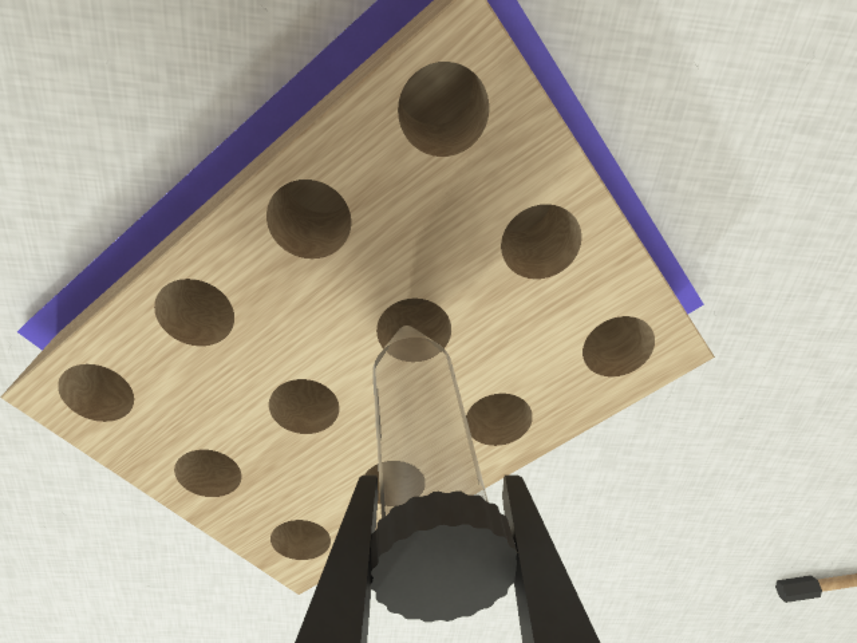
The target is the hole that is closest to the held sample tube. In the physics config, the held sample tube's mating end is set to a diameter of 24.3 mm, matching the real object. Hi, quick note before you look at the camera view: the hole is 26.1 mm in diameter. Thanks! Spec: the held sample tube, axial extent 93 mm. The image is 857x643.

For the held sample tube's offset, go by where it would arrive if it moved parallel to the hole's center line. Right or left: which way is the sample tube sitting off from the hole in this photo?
left

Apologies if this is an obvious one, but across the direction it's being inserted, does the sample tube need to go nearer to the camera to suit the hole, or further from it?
further

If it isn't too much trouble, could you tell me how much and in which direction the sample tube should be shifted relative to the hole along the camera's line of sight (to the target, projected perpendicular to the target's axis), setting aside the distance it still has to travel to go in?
3.6 mm away from the camera

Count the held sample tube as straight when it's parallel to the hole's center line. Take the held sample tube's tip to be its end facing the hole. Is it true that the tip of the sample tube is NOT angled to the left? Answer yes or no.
no
